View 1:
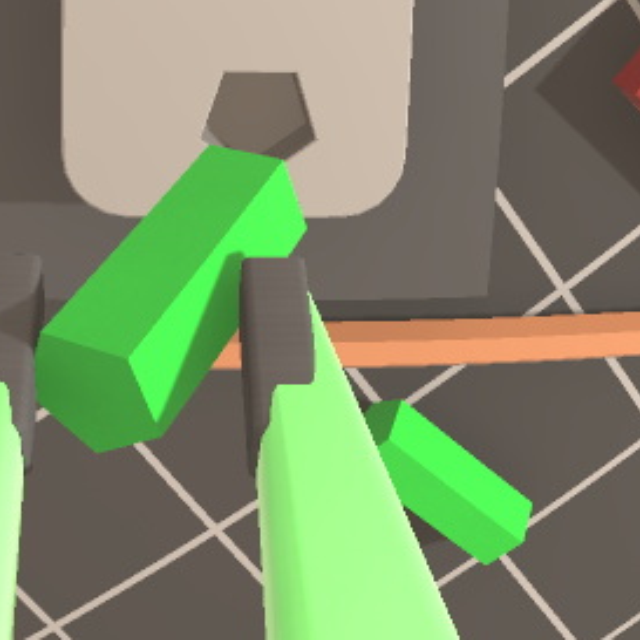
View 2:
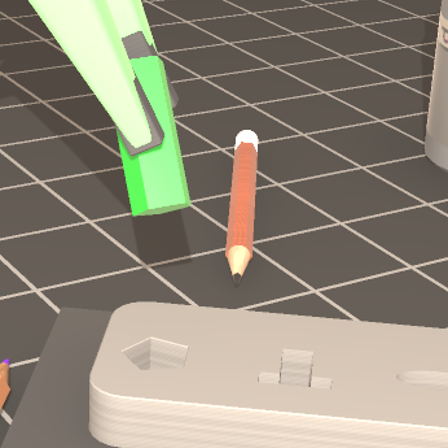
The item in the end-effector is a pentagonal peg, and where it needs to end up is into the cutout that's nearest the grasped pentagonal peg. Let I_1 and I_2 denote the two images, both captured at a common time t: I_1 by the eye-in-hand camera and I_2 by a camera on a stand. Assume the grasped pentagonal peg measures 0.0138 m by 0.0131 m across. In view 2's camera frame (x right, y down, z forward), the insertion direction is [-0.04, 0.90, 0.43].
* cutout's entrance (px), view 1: [258, 121]
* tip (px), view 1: [247, 198]
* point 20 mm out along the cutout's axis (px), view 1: [273, 159]
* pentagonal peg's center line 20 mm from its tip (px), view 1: [163, 304]
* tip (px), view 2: [163, 209]
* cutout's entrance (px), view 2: [157, 354]
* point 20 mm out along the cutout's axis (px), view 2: [159, 277]
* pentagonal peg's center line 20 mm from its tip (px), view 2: [146, 124]
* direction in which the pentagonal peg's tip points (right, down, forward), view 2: [0.19, 0.98, -0.07]
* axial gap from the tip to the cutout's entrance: 35 mm
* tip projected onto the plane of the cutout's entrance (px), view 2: [158, 345]
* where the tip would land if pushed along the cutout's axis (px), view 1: [226, 123]
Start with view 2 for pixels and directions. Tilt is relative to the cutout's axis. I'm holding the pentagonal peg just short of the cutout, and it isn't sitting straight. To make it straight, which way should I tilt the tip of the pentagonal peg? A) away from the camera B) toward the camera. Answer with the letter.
A
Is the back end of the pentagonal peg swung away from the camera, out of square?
Yes
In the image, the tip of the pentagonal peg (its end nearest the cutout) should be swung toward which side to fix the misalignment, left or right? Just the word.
left
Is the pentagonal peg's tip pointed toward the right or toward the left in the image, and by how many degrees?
Toward the right, 13.1°
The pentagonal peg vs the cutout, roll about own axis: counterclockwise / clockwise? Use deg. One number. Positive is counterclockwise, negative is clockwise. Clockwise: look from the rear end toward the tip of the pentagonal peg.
0.0
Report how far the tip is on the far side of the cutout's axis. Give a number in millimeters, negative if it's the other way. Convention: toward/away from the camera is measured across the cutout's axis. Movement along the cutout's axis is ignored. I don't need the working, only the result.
4
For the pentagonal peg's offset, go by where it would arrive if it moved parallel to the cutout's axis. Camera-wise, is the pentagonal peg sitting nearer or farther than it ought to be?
farther
